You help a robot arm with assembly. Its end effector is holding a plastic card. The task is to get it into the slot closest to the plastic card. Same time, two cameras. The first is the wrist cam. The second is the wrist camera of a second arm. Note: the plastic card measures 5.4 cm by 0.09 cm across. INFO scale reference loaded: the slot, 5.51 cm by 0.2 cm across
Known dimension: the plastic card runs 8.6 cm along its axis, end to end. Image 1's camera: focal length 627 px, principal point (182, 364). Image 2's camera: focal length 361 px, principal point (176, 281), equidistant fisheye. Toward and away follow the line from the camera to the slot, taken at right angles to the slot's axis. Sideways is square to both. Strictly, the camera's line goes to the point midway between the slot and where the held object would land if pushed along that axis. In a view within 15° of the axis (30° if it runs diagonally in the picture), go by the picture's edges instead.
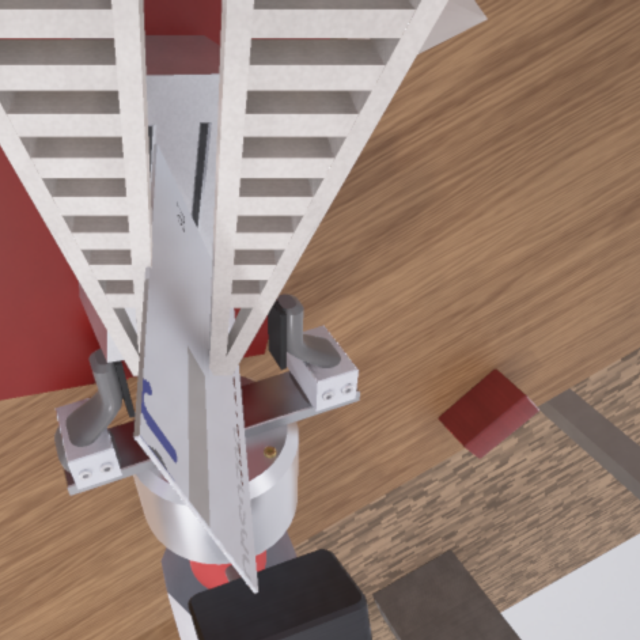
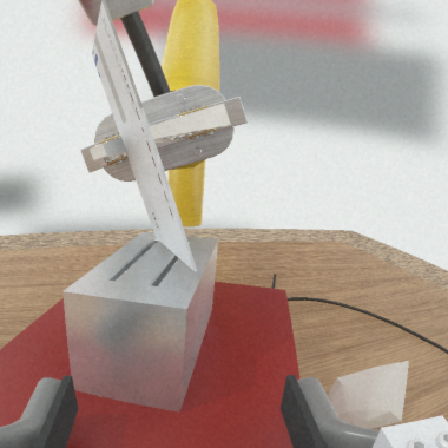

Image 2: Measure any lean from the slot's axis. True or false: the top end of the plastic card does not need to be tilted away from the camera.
False
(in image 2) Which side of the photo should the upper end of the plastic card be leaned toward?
The right.
